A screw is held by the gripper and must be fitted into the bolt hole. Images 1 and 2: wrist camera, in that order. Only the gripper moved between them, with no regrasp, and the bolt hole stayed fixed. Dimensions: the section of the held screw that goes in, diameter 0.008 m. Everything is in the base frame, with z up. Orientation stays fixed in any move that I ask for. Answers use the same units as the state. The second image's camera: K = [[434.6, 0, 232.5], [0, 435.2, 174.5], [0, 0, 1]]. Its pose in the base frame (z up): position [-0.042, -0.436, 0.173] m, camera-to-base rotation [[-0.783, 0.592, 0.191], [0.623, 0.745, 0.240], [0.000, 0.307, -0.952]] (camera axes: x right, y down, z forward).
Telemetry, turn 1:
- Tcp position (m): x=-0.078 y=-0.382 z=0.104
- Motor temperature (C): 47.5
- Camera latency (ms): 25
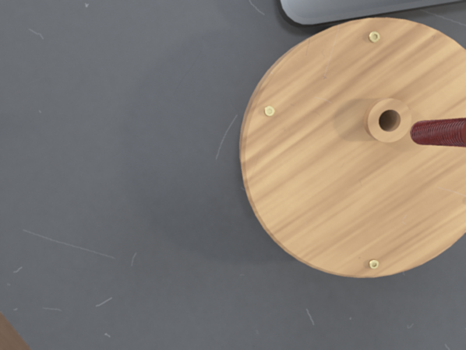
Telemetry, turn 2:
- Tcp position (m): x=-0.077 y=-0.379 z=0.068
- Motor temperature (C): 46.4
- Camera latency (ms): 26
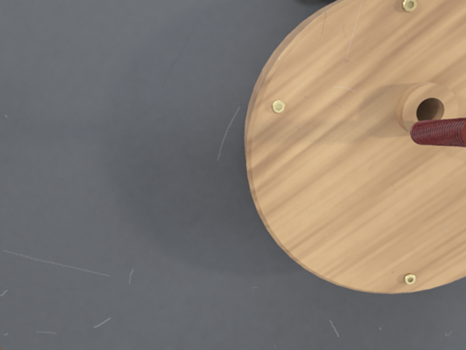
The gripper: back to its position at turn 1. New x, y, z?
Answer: x=-0.078 y=-0.382 z=0.104
